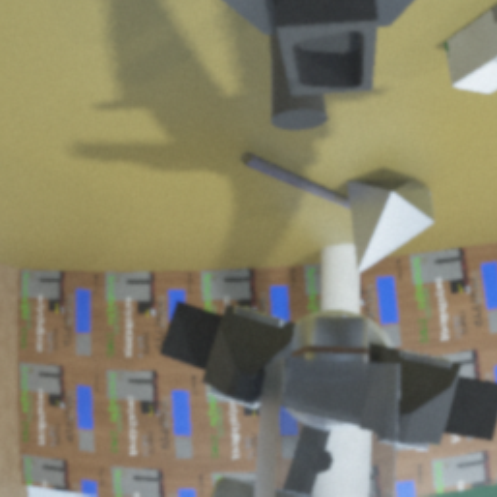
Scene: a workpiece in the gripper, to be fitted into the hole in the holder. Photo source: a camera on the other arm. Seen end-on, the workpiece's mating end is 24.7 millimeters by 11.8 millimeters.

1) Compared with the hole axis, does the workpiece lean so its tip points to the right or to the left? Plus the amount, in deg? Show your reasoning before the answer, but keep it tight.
Tip at (327, 323)
30 mm back along its center line: (320, 459)
If it were straight, that would be at (335, 457)
The difference has a component of 14.8 px to the left
At about 4.9 px/mm, that's 14.8 / 4.9 = 3.0 mm
Its rear end leans asin(3.0 / 30) = 6° that way, so its tip points to the right
Answer: 6° right
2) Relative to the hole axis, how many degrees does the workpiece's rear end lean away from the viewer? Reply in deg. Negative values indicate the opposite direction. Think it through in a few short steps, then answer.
If it were straight, the workpiece would be seen about 88° from end-on
It's seen about 82° from end-on
Its rear end leans 88 - 82 = 6° toward the viewer, so its tip points away from the viewer
Answer: -6
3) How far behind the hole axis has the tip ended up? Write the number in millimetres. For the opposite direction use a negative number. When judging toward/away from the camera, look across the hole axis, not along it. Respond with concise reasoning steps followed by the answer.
Tip at (327, 323), hole at (329, 63)
Gap along the axis ≈ 54.3 mm
Pushed straight in, it lands at (315, 93)
Its miss has a component of 28.8 px away from the viewer
Scale that way ≈ 1.85 px/mm
Offset = 28.8 / 1.85 = 15.6 mm
Answer: 15.6
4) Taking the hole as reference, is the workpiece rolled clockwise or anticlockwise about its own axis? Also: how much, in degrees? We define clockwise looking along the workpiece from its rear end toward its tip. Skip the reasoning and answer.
15° clockwise
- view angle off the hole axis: 63°
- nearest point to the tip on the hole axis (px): (345, 319)
